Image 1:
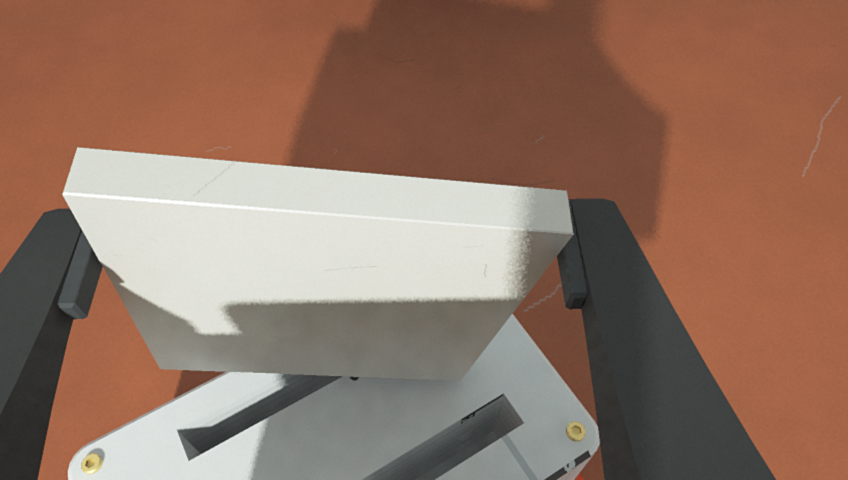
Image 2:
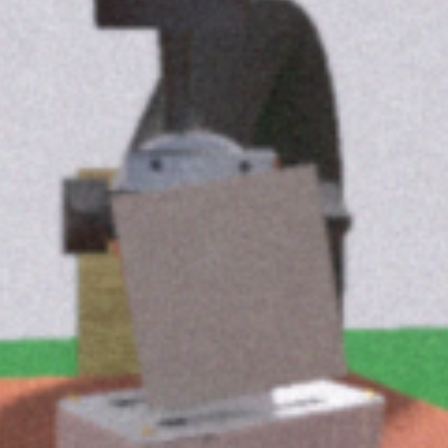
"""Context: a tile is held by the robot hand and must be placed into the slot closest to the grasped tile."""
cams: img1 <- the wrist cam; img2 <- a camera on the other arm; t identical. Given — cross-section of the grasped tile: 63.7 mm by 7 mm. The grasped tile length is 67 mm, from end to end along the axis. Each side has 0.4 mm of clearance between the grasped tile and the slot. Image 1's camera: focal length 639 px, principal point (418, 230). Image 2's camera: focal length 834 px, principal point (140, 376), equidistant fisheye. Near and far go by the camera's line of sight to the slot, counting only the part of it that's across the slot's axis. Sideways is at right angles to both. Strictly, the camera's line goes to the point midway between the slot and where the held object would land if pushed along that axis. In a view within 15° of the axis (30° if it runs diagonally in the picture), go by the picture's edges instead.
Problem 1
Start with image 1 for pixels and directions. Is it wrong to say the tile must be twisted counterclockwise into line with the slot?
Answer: No
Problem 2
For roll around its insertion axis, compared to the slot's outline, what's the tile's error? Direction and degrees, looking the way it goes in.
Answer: Clockwise 30°
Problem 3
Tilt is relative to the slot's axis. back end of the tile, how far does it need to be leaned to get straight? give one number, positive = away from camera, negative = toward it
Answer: +8°
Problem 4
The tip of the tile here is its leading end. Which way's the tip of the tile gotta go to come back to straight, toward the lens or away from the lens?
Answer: Toward
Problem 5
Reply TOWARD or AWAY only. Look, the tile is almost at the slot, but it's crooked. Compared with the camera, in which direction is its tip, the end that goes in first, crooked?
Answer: AWAY
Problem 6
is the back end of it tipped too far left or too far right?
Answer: right
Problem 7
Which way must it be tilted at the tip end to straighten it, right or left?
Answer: right
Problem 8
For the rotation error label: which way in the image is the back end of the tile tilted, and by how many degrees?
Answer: Right, 8°
